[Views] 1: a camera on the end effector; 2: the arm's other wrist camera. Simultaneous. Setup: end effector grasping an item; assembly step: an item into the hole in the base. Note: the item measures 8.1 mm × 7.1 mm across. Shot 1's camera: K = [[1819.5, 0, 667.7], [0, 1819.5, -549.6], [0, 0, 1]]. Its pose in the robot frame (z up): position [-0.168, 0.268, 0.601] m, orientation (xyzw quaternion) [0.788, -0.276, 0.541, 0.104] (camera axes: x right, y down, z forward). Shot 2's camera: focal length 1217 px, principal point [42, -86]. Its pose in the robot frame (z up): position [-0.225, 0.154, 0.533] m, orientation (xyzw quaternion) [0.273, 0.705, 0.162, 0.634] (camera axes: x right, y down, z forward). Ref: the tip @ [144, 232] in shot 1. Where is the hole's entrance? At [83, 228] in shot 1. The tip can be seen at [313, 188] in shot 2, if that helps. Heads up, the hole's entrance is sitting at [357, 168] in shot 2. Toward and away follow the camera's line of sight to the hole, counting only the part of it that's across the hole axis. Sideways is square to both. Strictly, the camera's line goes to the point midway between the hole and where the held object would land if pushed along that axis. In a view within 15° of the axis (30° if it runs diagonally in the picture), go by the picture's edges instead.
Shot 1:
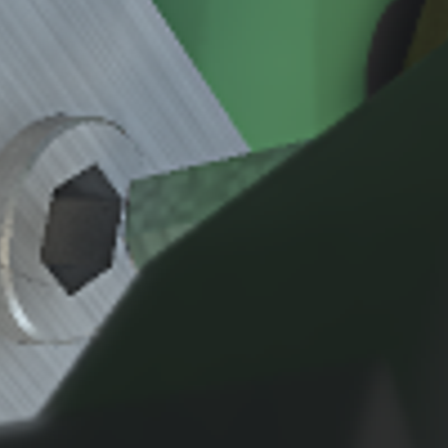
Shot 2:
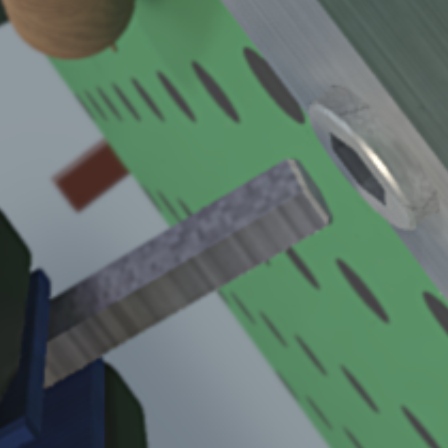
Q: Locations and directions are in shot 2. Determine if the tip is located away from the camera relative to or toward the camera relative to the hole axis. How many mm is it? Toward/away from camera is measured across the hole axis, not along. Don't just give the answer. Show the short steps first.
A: Shot 2: tip at [313, 188], hole at [357, 168]
Shot 1: tip at [144, 232], hole at [83, 228]
Let g be the gap along the axis, d the offset away from shot 2's camera, and s the offset downward in shot 2
s ≈ -1.0 mm
In shot 2 it looks 4.4 mm out along the axis: 0.98 g + 0.22 d = 4.4
In shot 1 it looks 0.1 mm across the axis (down is positive): -0.92 d - 0.39 s = 0.1
Solving: g = 4.4 mm, d = 0.3 mm
Answer: 0.3 mm away

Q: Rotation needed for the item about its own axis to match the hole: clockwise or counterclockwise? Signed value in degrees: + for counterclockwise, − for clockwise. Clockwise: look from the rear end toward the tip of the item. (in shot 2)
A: 17

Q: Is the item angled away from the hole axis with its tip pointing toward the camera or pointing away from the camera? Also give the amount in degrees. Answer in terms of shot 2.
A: 18 deg toward
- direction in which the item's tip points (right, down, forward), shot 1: [-0.96, 0.25, 0.08]
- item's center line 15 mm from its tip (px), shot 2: [182, 265]
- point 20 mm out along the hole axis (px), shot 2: [192, 298]
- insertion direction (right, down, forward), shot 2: [0.81, -0.57, 0.14]
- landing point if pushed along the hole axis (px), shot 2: [349, 160]
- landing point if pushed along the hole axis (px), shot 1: [93, 229]
